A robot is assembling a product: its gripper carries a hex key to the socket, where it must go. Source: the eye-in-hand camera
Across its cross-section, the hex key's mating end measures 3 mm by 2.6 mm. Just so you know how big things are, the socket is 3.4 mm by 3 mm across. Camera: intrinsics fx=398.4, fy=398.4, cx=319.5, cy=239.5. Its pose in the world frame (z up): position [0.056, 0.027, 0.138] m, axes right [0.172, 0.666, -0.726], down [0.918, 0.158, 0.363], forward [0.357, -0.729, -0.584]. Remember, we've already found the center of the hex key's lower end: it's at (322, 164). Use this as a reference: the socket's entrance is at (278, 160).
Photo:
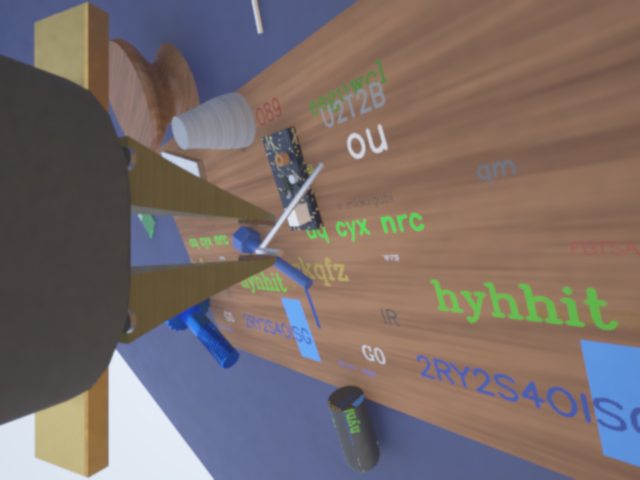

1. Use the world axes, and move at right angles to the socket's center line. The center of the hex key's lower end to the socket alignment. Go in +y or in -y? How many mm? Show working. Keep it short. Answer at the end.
Move down in the image ≈ -8.7 mm, along [0.98, 0.21, 0.00]
Move away from the camera ≈ 38.5 mm, along [0.21, -0.98, 0.00]
y: -8.7 × 0.21 + 38.5 × -0.98 = -39.6 mm
So: -y, 39.6 mm
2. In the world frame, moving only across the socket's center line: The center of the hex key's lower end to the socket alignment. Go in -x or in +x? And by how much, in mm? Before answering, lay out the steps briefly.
Move down in the image ≈ -8.7 mm, along [0.98, 0.21, 0.00]
Move away from the camera ≈ 38.5 mm, along [0.21, -0.98, 0.00]
x: -8.7 × 0.98 + 38.5 × 0.21 = -0.4 mm
So: -x, 0.4 mm
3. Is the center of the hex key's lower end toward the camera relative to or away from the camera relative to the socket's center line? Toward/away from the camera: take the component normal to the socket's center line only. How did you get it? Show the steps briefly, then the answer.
Tip at (322, 164), socket at (278, 160)
Gap along the axis ≈ 3.7 mm
Pushed straight in, it lands at (327, 162)
Its miss has a component of 45.5 px toward the camera
Scale that way ≈ 1.18 px/mm
Offset = 45.5 / 1.18 = 38.6 mm
So: toward
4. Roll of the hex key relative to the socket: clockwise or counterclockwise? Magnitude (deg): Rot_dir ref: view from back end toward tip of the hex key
Can't tell exactly from this view: probably between 17° clockwise and 55° counterclockwise. A closer look or another angle would help.
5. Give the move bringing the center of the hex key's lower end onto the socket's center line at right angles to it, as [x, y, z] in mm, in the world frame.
[-0.6, -39.5, 0.0]
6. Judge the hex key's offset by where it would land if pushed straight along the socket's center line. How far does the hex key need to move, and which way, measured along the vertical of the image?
8.7 mm toward the top
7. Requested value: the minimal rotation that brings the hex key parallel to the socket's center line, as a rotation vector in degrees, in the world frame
[1, -31, 0]
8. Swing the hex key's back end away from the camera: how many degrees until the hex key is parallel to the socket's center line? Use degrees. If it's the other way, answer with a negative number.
-6
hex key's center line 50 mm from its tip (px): (262, 248)
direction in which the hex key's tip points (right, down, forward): [0.52, -0.79, 0.33]
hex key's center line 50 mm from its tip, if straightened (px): (231, 196)
